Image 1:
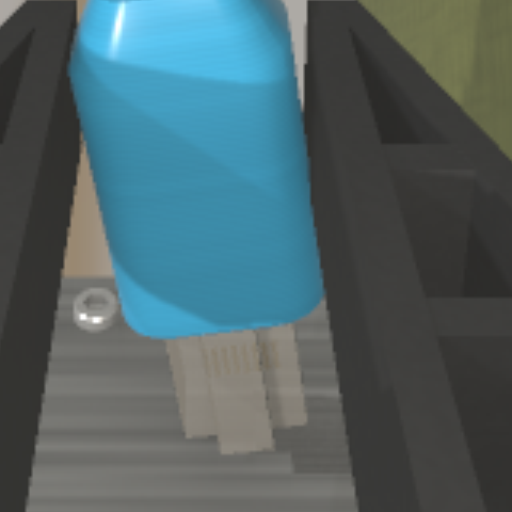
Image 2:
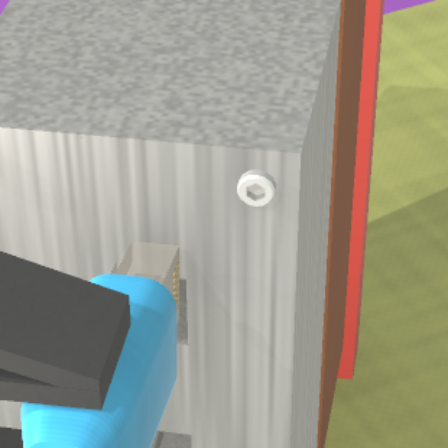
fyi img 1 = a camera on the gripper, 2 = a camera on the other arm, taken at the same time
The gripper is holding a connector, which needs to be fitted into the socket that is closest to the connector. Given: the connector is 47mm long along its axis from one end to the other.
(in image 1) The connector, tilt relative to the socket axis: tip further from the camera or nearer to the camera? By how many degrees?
1° further
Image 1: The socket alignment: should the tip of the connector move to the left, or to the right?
right
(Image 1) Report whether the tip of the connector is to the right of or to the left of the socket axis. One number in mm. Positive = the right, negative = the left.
-7.0
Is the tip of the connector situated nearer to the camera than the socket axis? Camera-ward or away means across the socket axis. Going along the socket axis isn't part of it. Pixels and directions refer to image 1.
yes
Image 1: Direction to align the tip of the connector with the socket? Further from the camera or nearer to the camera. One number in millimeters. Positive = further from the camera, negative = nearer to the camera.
0.9
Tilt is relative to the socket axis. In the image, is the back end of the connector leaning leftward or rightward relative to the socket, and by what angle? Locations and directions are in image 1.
Leftward, 9°
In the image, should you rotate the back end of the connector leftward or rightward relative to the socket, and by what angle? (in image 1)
Rightward, 9°
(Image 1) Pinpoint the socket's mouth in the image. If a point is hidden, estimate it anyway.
(317, 419)
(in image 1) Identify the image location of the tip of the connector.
(245, 403)
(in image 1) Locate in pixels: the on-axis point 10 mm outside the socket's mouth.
(321, 339)
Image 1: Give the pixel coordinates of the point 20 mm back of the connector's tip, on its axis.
(215, 239)
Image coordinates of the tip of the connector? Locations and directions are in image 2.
(156, 279)
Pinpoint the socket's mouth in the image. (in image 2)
(162, 309)
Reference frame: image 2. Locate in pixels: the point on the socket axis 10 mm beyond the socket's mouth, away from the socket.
(146, 355)
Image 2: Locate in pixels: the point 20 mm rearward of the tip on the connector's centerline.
(121, 355)
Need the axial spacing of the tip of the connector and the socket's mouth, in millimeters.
2.1
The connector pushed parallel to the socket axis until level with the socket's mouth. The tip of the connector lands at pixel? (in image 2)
(159, 270)
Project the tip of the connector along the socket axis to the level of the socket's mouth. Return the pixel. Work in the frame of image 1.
(244, 420)
